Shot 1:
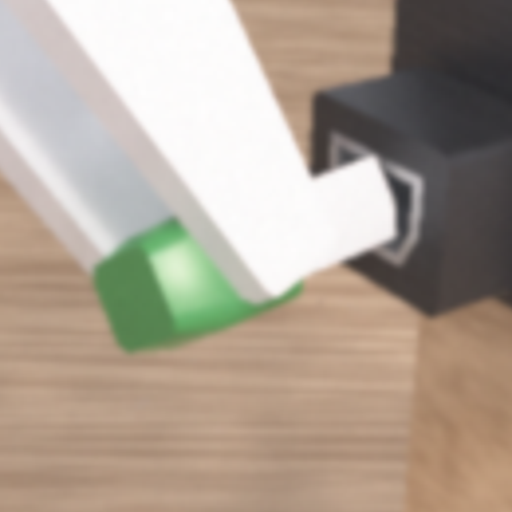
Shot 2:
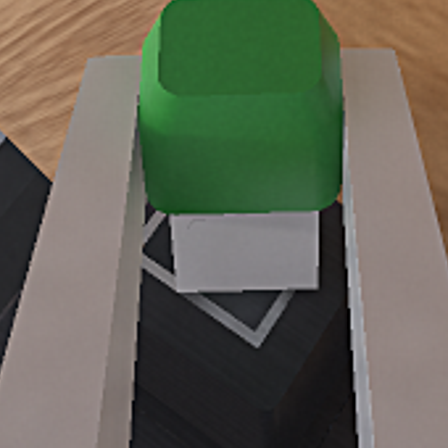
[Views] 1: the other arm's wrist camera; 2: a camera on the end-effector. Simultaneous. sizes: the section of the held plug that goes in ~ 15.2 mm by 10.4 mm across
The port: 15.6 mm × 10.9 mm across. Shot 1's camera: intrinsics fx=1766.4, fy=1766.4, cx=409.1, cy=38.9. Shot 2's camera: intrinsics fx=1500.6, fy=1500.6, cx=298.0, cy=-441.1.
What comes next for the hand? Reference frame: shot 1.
Swing the held plug's tail end 5.0° toward the top of the picture, pivoting on its leading end. Twist it 35.3° clockwise, as seen from its tail end. Move the held plug 2 mm nearer to the camera. Then slide it straight in.
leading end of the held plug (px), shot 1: x=358, y=207
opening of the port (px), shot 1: x=372, y=201
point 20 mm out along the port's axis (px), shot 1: x=247, y=238
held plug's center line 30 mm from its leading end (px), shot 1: x=170, y=284
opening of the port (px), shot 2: x=225, y=249
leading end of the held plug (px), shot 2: x=247, y=245
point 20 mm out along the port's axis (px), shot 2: x=217, y=158
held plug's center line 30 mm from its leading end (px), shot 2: x=241, y=78
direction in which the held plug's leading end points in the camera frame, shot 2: [0.00, 0.82, 0.58]
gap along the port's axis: 1 mm
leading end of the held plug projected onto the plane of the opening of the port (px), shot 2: x=247, y=248
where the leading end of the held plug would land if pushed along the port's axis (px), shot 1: x=362, y=206
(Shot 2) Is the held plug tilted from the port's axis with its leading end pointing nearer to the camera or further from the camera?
nearer
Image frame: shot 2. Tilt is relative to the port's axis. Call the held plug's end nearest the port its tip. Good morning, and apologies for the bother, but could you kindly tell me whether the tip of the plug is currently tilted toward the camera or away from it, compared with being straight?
Toward
